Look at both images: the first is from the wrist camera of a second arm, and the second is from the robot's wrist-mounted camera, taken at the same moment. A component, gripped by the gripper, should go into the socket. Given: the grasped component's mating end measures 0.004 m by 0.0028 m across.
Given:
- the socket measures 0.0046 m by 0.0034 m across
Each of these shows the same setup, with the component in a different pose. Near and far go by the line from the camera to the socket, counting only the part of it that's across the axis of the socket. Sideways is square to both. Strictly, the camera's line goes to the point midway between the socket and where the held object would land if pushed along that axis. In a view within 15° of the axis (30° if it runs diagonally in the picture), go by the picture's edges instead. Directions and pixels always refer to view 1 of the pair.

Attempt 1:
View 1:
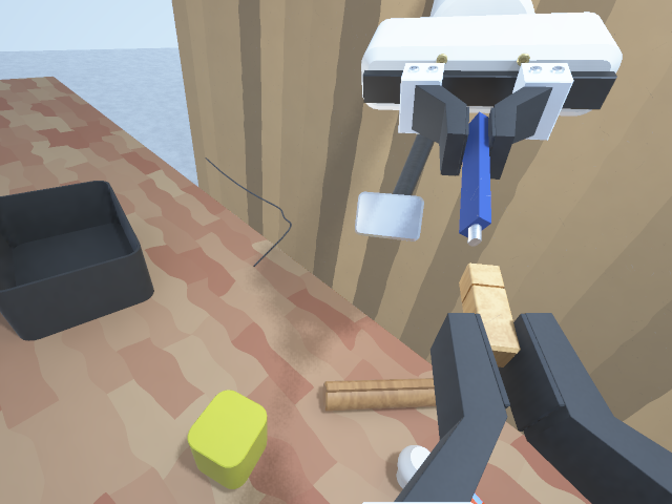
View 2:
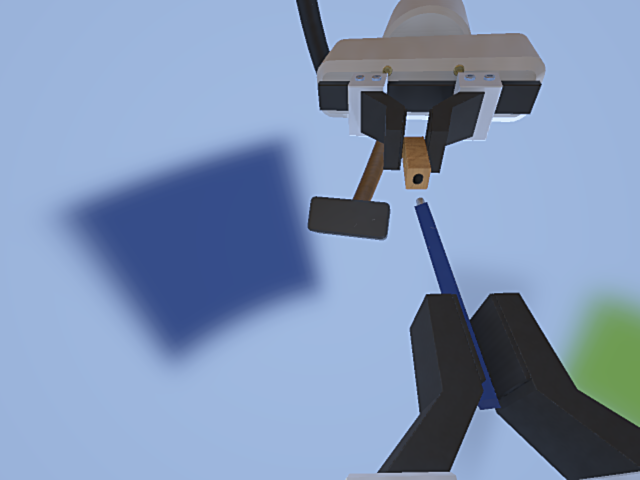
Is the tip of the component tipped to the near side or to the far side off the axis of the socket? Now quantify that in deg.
0°
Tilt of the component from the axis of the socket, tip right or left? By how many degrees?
Left, 8°
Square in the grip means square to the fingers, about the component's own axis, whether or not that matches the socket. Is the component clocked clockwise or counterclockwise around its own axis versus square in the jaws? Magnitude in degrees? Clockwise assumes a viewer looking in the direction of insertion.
Counterclockwise, 28°
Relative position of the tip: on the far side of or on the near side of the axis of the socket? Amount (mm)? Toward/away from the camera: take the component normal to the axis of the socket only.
Near side, 1.6 mm
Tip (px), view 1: (474, 242)
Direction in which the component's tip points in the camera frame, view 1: [-0.26, 0.76, -0.59]

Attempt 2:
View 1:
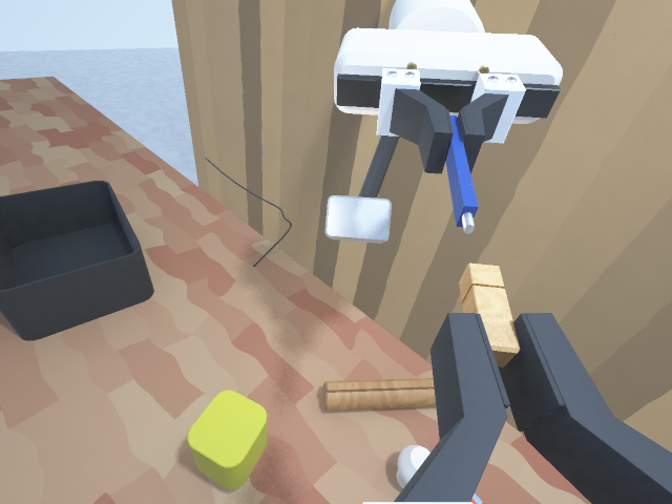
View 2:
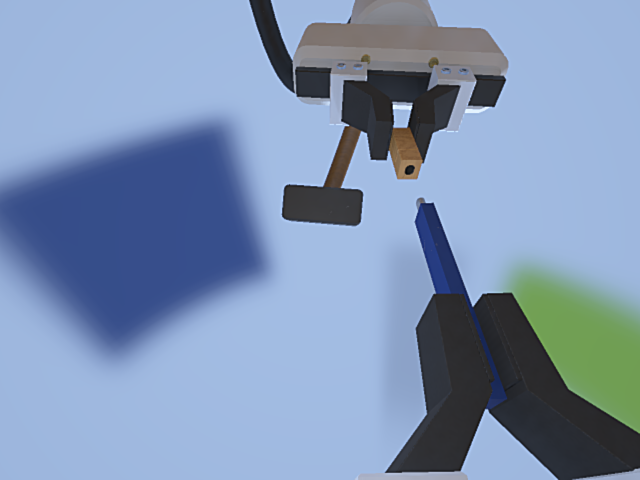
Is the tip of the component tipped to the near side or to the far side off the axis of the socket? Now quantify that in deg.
0°
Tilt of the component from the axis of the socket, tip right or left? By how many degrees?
0°
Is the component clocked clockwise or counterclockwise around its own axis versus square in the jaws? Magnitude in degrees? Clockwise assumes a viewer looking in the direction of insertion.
0°
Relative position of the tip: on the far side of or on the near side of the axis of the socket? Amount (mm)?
0.0 mm
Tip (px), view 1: (469, 229)
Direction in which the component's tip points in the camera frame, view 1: [-0.13, 0.74, -0.66]

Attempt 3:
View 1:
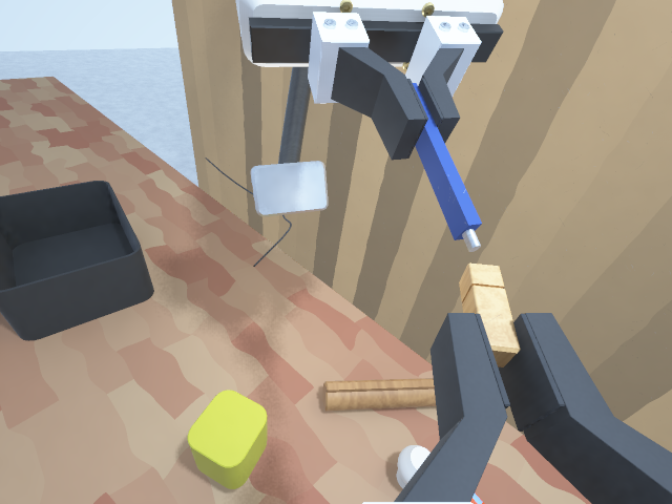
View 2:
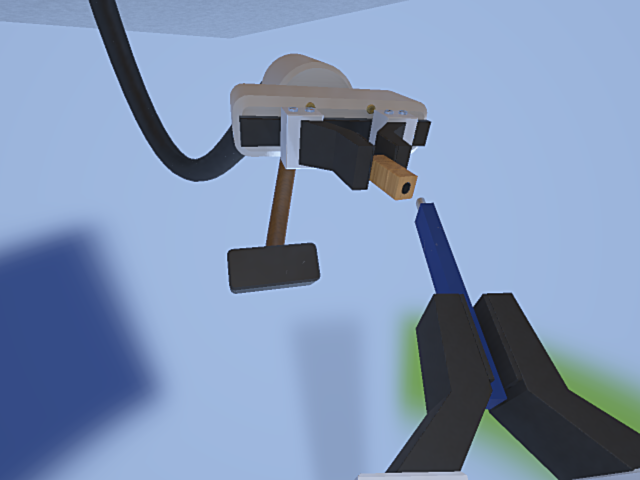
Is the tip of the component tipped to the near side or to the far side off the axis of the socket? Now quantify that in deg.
Far side, 23°
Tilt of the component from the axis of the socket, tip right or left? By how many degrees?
Right, 11°
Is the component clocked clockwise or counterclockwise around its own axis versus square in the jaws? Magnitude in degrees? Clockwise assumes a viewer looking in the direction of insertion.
0°
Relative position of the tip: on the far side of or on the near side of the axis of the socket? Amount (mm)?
Near side, 1.0 mm
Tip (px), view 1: (475, 248)
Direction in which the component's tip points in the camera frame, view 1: [0.21, 0.88, -0.42]
